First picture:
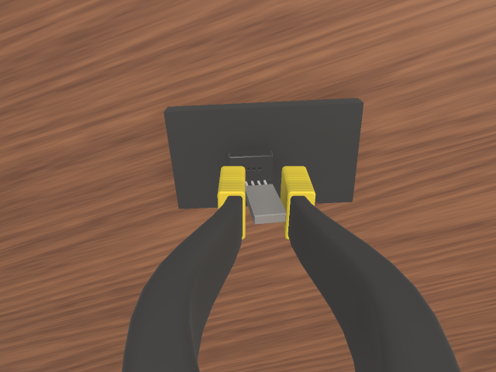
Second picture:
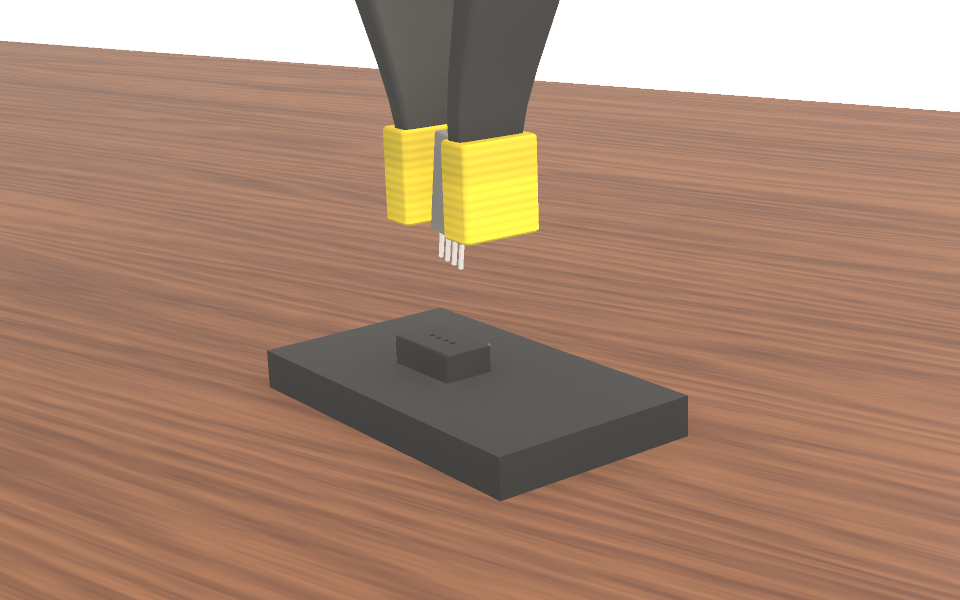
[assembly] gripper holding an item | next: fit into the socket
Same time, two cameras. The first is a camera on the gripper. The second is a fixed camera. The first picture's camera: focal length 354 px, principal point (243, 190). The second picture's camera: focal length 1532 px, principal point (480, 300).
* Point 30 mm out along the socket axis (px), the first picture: (252, 202)
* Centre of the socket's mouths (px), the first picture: (251, 168)
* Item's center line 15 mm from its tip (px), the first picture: (262, 199)
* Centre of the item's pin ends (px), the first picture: (255, 181)
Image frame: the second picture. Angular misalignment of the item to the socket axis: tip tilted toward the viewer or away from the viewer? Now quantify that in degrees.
Away, 8°
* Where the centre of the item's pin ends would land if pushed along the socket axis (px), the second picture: (453, 338)
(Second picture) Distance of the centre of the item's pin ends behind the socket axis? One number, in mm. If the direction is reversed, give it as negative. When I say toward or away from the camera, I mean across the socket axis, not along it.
0
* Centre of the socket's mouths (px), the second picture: (442, 338)
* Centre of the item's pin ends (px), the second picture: (450, 262)
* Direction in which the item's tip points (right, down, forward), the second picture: [-0.05, 0.91, 0.40]
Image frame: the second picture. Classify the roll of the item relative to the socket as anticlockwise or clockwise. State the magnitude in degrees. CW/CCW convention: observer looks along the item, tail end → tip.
Clockwise, 3°
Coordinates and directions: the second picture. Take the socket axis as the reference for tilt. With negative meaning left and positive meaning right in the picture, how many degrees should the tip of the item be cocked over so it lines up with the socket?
5°
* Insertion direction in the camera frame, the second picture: [0.03, 0.96, 0.28]
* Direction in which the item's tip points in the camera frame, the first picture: [-0.15, -0.47, 0.87]
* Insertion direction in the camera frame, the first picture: [0.00, -0.47, 0.88]
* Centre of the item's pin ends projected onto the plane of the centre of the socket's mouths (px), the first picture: (254, 164)
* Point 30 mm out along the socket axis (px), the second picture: (436, 204)
